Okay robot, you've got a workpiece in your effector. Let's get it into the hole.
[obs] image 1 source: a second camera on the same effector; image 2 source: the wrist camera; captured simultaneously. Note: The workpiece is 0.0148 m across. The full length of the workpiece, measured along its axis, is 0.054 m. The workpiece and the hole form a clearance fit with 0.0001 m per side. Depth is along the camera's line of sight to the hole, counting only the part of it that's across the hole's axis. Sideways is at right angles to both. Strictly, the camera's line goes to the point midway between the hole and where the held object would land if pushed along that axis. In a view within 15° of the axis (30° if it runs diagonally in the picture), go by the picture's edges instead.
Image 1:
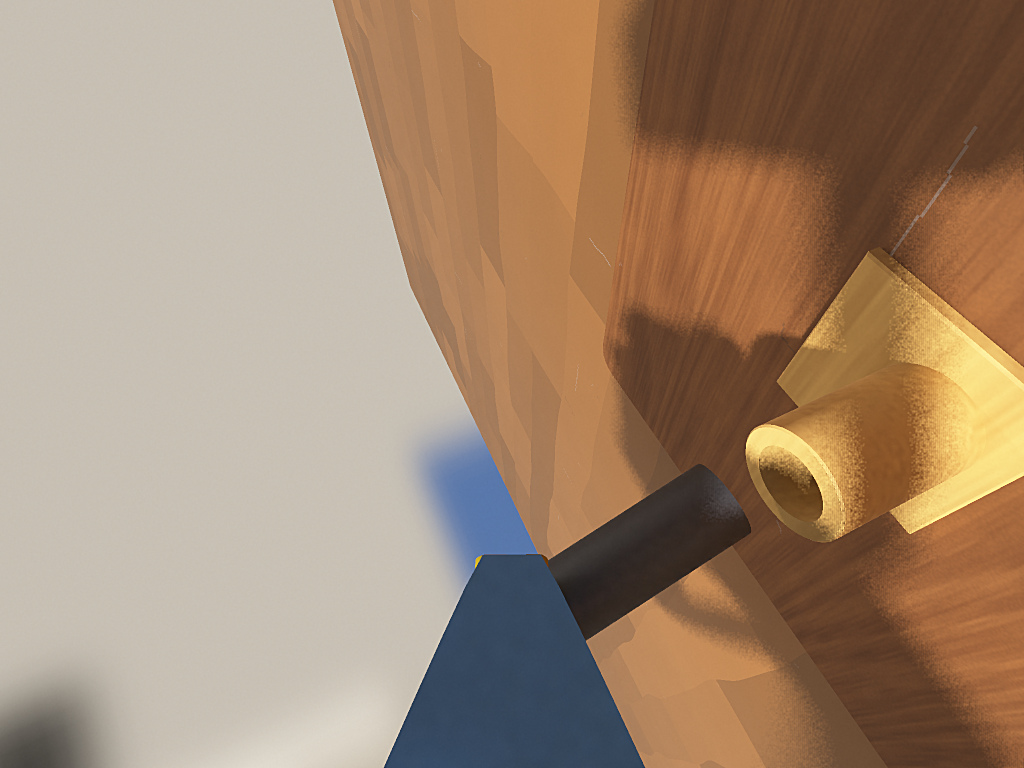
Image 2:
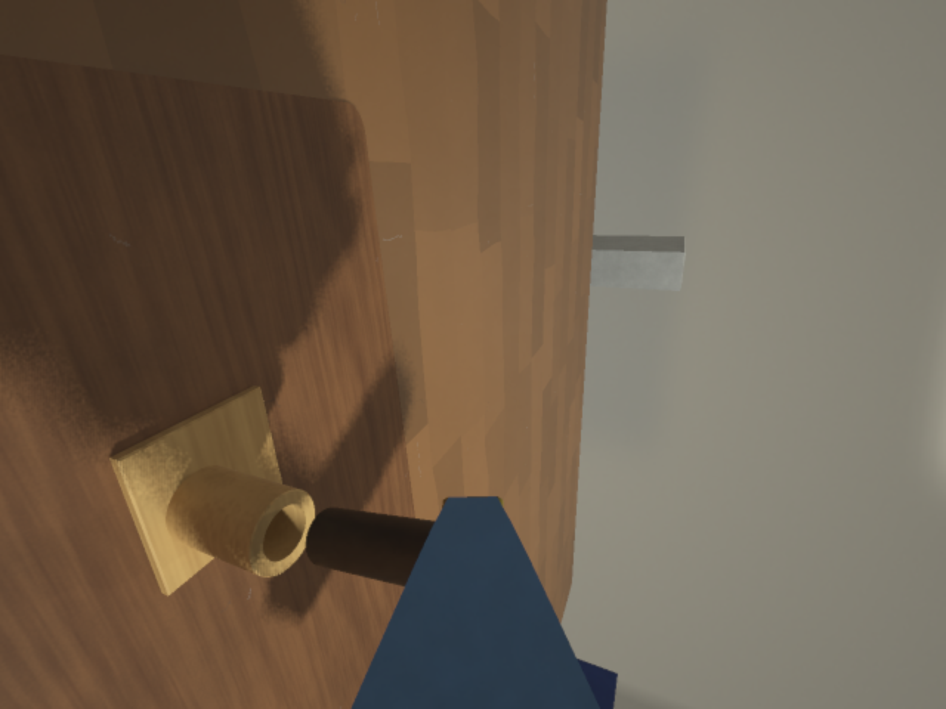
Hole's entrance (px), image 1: (788, 483)
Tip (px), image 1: (722, 498)
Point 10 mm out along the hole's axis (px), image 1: (744, 505)
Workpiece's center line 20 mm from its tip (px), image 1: (630, 557)
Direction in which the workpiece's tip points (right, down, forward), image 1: [0.85, -0.53, 0.03]
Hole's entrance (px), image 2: (285, 532)
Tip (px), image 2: (328, 536)
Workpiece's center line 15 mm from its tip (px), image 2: (369, 543)
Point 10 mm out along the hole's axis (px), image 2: (314, 542)
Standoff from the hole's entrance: 12.4 mm
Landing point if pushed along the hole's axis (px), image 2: (293, 524)
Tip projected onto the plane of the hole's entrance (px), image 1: (777, 471)
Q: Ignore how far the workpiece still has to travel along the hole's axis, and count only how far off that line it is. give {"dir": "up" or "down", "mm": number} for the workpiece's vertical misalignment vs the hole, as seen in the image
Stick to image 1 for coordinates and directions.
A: {"dir": "up", "mm": 2.8}
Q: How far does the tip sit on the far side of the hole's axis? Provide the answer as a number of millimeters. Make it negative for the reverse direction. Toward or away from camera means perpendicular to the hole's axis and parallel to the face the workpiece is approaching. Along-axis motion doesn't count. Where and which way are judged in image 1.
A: 0.9
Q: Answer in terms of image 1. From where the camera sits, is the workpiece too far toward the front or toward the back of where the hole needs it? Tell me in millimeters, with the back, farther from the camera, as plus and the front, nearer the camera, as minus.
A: +0.9 mm
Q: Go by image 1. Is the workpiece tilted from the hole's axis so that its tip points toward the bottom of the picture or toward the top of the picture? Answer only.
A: Up
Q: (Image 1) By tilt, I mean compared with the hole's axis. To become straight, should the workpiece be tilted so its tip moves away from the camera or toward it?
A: It should be tilted so its tip moves away from the camera.
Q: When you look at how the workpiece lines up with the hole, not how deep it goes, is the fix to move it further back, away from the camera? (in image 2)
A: No
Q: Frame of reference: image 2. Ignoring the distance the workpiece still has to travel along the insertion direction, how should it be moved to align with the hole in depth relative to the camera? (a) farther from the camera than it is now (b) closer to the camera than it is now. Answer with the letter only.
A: b
